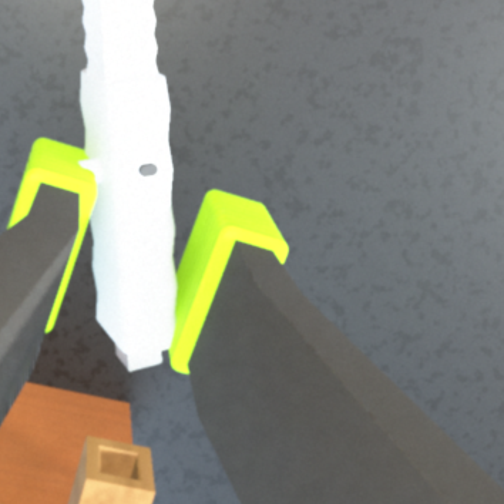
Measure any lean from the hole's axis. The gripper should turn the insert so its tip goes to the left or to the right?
So the tip goes to the left.
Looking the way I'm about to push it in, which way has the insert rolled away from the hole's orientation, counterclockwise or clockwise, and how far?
Counterclockwise, 20°.
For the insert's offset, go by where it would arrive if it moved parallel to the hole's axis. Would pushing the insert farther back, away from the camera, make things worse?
Yes
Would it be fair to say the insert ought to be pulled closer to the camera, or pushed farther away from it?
pulled
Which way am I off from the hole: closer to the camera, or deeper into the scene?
Deeper into the scene.
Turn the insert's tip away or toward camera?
toward
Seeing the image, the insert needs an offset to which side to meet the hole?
The right
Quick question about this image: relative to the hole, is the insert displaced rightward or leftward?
It's displaced leftward.
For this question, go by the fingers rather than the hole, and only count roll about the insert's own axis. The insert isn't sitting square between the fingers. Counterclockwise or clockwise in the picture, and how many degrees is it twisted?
Counterclockwise, 20°
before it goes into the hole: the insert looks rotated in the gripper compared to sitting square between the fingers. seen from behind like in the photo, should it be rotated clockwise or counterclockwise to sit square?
clockwise
